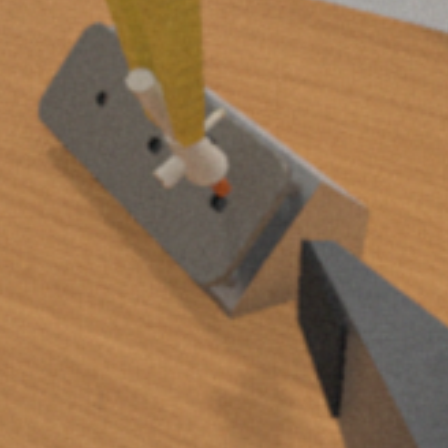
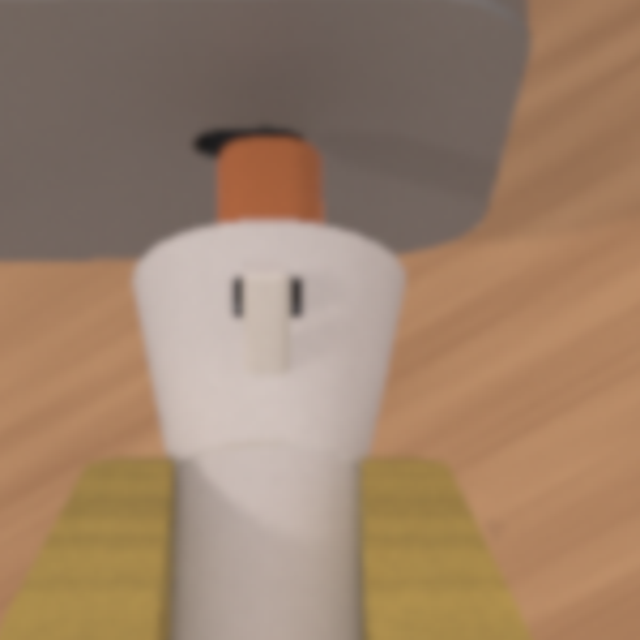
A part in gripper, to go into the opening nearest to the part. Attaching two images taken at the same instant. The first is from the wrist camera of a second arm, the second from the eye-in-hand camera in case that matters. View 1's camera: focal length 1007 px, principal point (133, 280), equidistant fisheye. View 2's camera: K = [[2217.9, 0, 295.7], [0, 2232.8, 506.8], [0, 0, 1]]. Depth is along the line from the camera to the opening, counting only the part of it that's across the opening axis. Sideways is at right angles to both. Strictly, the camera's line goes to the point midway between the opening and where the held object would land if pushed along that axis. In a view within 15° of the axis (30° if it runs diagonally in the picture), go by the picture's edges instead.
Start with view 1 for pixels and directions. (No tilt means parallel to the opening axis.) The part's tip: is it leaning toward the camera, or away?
away
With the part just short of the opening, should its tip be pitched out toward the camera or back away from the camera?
Out toward the camera
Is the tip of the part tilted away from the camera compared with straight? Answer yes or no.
yes
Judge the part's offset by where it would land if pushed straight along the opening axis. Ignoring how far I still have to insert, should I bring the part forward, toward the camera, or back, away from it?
I should bring it back.
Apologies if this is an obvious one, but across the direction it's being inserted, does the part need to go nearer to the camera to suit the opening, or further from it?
further
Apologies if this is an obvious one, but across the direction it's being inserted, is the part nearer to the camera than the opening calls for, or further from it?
nearer
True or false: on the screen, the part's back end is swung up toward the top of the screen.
True
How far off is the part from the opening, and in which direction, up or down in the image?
3.8 mm up
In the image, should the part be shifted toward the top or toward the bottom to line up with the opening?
Toward the bottom
